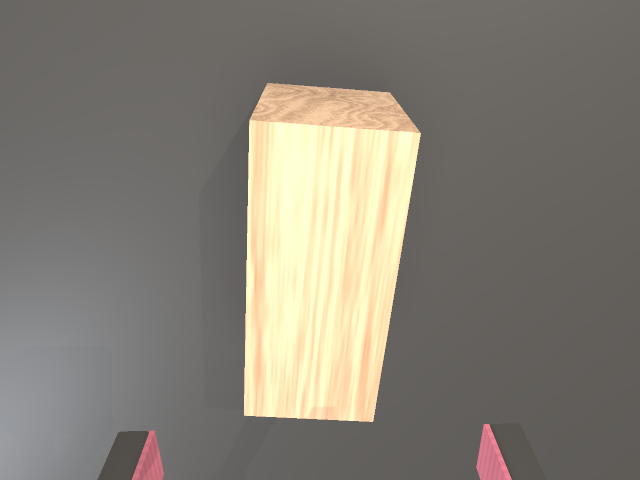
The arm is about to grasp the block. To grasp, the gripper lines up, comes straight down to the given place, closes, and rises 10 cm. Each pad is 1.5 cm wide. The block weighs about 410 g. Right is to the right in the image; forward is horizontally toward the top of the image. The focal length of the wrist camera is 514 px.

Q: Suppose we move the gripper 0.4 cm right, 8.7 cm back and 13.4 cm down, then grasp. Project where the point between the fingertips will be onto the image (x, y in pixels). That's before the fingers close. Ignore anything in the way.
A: [324, 368]

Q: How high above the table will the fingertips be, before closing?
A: 3.7 cm

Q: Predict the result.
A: It slips out as the fingers close.

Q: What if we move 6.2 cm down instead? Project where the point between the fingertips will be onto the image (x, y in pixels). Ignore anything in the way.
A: [317, 308]

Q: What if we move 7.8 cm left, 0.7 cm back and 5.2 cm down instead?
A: [90, 345]

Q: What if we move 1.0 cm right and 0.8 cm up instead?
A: [365, 476]

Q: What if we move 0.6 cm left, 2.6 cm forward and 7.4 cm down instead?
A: [301, 229]

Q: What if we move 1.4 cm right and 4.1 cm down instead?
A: [363, 344]

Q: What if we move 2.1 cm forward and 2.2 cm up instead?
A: [321, 461]

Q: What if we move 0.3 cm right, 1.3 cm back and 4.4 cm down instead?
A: [327, 371]

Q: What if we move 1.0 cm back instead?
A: [320, 477]
